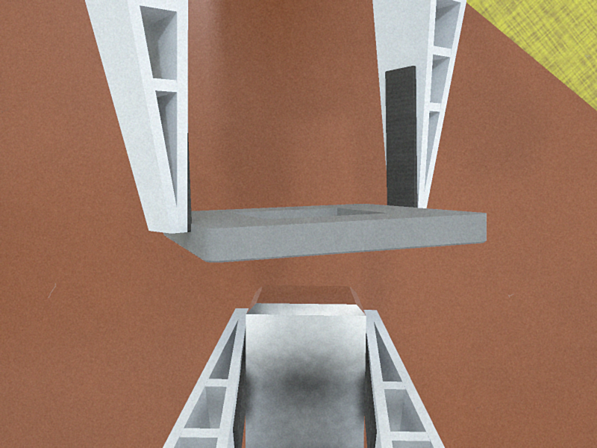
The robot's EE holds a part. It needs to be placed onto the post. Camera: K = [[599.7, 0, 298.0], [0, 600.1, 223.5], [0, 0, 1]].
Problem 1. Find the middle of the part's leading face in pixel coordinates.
x=306, y=238

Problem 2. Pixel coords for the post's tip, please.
x=306, y=294

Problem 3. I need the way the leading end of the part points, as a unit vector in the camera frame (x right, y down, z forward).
[0.03, 1.00, 0.08]

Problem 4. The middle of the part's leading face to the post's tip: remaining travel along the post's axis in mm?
13.0 mm

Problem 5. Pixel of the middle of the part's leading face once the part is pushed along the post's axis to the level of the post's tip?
x=305, y=302

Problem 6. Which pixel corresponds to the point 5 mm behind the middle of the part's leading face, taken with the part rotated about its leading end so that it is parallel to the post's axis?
x=306, y=213

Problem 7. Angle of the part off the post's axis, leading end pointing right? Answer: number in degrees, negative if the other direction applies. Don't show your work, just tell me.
+2

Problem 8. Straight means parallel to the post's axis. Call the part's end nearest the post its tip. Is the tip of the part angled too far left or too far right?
Too far right

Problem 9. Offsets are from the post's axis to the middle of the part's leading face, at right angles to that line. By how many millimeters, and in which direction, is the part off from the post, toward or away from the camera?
8.4 mm toward the camera

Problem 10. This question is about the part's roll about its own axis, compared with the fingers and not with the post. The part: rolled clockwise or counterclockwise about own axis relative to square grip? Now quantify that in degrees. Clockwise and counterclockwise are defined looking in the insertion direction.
clockwise, 19°

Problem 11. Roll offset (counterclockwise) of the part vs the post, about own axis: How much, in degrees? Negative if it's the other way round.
+21

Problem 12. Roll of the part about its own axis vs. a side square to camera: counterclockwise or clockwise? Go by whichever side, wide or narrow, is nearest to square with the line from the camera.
counterclockwise

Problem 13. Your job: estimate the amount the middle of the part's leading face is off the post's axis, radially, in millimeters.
8.4 mm
